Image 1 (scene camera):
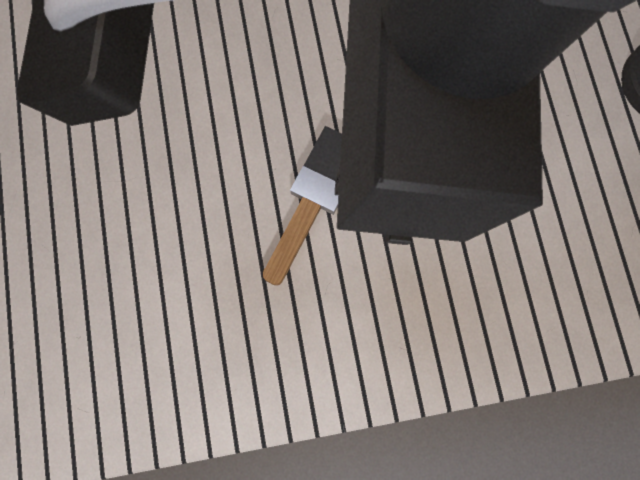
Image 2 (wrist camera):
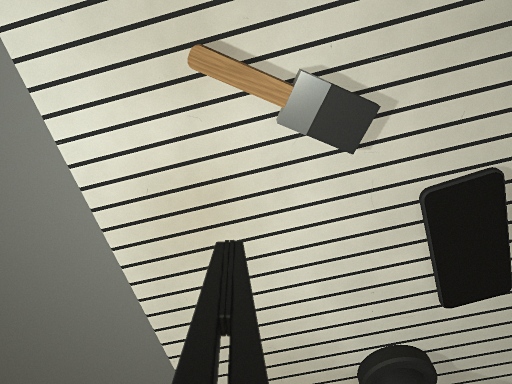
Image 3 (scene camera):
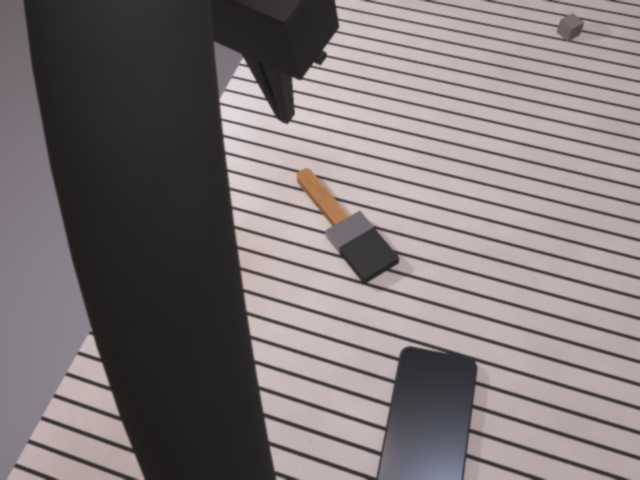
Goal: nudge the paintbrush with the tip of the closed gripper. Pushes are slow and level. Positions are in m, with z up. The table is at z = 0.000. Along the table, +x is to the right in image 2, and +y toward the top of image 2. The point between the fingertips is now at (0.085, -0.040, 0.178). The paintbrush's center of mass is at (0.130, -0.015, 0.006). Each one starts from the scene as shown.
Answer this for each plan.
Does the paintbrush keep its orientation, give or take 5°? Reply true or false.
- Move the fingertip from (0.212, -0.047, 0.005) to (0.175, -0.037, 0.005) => true
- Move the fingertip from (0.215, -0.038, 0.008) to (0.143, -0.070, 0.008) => false
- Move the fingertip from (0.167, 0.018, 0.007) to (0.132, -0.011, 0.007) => true
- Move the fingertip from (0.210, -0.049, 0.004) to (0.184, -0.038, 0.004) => true
